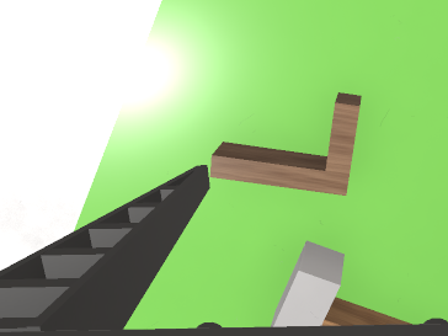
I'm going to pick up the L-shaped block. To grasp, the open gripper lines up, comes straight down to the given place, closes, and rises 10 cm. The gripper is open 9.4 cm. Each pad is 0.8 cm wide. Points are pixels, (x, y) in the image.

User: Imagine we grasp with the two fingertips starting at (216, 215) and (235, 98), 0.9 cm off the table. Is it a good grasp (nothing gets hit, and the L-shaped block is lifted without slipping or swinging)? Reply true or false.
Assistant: true
